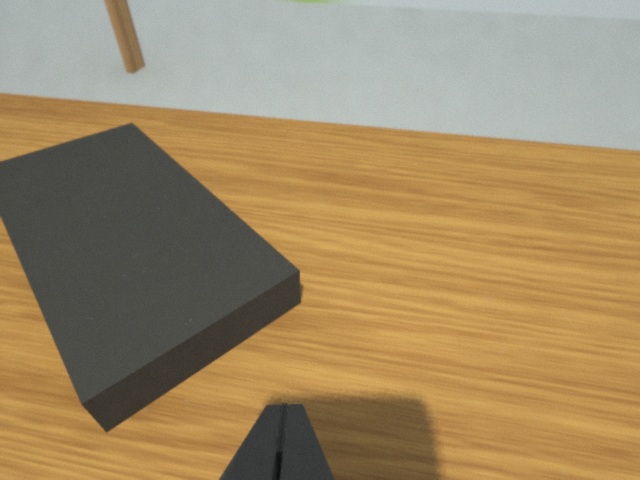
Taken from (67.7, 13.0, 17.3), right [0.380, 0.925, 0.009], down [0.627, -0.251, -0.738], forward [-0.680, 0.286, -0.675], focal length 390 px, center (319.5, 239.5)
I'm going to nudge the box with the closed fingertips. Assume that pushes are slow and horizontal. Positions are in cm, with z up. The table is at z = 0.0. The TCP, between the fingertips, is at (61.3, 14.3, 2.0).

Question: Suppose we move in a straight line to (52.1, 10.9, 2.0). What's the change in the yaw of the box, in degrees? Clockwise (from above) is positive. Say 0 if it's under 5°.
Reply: 0

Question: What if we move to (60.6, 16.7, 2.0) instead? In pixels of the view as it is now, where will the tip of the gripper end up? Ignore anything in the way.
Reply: (333, 380)

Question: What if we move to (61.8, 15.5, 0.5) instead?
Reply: (318, 434)
